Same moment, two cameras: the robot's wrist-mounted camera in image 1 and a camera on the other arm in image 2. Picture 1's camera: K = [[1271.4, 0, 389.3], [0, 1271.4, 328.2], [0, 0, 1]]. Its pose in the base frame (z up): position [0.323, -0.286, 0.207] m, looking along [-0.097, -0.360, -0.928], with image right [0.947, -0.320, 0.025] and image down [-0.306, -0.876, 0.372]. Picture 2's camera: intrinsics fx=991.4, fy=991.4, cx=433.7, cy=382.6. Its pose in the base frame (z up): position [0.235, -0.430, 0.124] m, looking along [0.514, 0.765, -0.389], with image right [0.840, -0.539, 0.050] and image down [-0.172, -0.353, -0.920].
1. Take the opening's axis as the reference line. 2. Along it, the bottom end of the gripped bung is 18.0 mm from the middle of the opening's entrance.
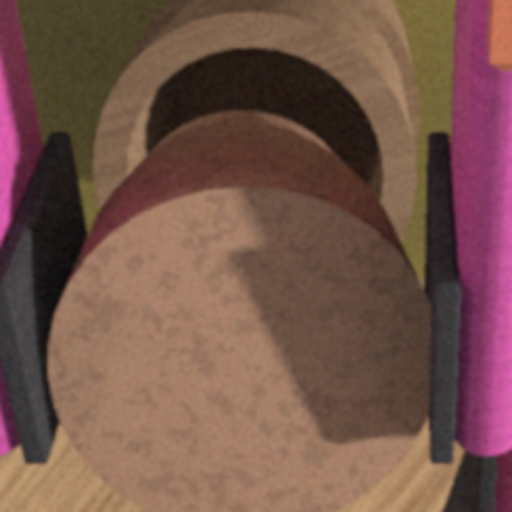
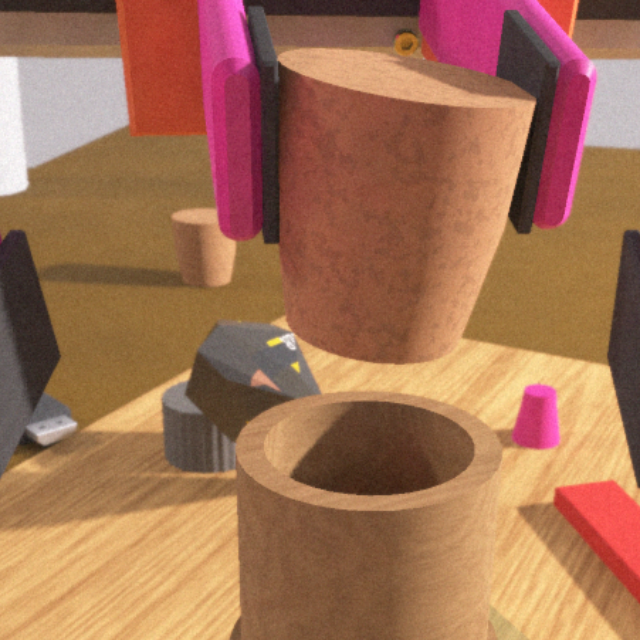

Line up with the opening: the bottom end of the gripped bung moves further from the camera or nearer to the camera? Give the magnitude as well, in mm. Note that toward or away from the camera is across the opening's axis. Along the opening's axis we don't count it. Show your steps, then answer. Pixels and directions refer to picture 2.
Picture 2: leading end at (373, 325), opening at (370, 443)
Picture 1: leading end at (243, 220), opening at (255, 176)
Let g be the gap along the axis, d the offset away from picture 2's camera, and s the offset to the right in picture 2
s ≈ 0.0 mm
In picture 2 it looks 16.1 mm out along the axis: 0.89 g + 0.45 d = 16.1
In picture 1 it looks 4.8 mm out along the axis: 0.27 g - 0.96 d - 0.1 s = 4.8
Solving: g = 18.1 mm, d = 0.1 mm
So: nearer, 0.1 mm

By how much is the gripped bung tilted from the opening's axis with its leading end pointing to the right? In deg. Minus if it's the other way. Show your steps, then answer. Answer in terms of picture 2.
Leading end at (373, 325)
30 mm back along its center line: (404, 104)
If it were straight, that would be at (379, 99)
The difference has a component of 24.9 px to the right
At about 8.06 px/mm, that's 24.9 / 8.06 = 3.1 mm
Its rear end leans asin(3.1 / 30) = 6° that way, so its leading end points to the left
So: -6

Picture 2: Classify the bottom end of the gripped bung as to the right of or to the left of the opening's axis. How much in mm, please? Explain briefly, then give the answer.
Leading end at (373, 325), opening at (370, 443)
Gap along the axis ≈ 18.0 mm
Pushed straight in, it lands at (370, 443)
Its miss has a component of 0.1 px to the left
Scale that way ≈ 6.97 px/mm
Offset = 0.1 / 6.97 = 0.0 mm
So: 0.0 mm
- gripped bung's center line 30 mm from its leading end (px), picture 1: (247, 351)
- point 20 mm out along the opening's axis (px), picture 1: (241, 226)
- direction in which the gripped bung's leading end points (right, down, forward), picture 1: [-0.11, -0.44, 0.89]
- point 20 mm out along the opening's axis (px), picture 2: (374, 311)
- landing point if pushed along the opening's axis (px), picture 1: (255, 176)

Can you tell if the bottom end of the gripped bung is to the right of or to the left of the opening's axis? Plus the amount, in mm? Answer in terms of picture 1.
0.0 mm
